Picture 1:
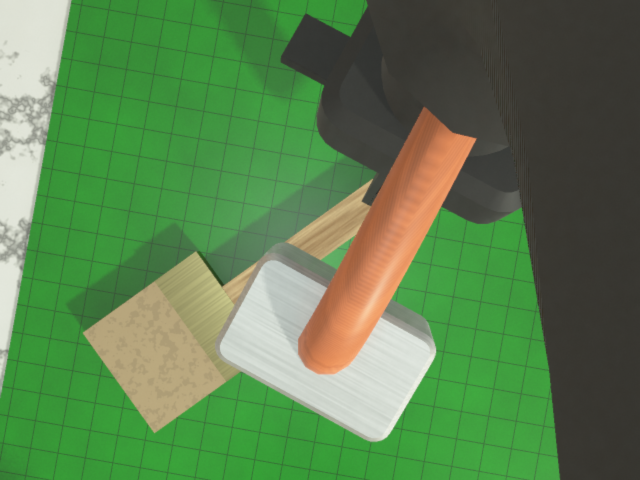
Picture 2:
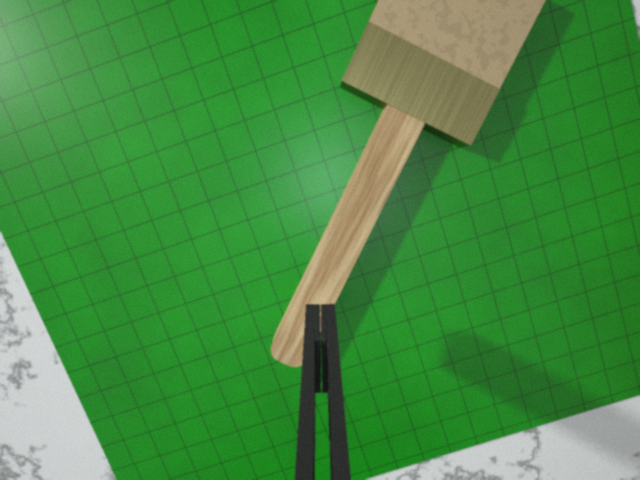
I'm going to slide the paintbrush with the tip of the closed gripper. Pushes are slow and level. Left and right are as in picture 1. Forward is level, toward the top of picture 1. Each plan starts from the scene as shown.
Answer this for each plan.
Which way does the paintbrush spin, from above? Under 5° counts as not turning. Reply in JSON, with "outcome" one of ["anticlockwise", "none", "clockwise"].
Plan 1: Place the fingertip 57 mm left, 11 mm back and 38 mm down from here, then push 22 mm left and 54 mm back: {"outcome": "none"}
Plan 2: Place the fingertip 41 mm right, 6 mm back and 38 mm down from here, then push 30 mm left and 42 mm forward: {"outcome": "anticlockwise"}
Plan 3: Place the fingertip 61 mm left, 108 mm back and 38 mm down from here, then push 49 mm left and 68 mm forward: {"outcome": "clockwise"}
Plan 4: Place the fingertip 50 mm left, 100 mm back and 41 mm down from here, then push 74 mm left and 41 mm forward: {"outcome": "clockwise"}
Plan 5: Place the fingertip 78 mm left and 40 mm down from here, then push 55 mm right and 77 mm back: {"outcome": "clockwise"}
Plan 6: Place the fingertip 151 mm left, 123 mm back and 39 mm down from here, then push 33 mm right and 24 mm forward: {"outcome": "none"}
